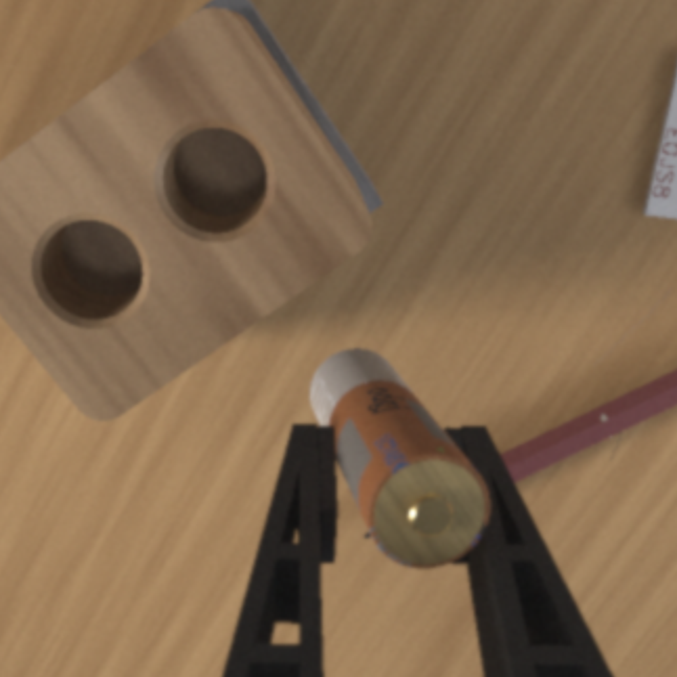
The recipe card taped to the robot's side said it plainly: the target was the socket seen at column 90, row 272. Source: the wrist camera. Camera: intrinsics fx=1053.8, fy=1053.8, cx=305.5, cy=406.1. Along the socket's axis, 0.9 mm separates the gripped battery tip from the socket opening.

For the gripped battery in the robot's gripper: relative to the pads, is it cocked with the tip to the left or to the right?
left

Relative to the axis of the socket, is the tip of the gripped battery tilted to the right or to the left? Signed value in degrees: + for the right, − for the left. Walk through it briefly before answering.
Tip at (354, 391)
50 mm back along its center line: (429, 513)
If it were straight, that would be at (379, 534)
The difference has a component of 43.3 px to the right
At about 8.65 px/mm, that's 43.3 / 8.65 = 5.0 mm
Its rear end leans asin(5.0 / 50) = 6° that way, so its tip points to the left
Final answer: -6

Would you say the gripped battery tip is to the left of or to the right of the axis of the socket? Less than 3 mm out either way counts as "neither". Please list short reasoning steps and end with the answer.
Tip at (354, 391), socket at (90, 272)
Gap along the axis ≈ 0.9 mm
Pushed straight in, it lands at (354, 389)
Its miss has a component of 281.8 px to the right
Scale that way ≈ 6.42 px/mm
Offset = 281.8 / 6.42 = 43.9 mm
Final answer: right

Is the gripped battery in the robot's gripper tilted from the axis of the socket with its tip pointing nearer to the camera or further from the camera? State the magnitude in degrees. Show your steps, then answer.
Tip at (354, 391)
50 mm back along its center line: (429, 513)
If it were straight, that would be at (379, 534)
The difference has a component of 29.3 px nearer to the camera
At about 8.04 px/mm, that's 29.3 / 8.04 = 3.6 mm
Its rear end leans asin(3.6 / 50) = 4° that way, so its tip points further from the camera
Final answer: 4 degrees further

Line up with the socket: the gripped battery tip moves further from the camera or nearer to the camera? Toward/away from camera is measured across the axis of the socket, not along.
nearer
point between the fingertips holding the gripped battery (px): (386, 451)
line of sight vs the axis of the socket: 16 degrees
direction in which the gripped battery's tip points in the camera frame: [-0.13, -0.29, 0.95]
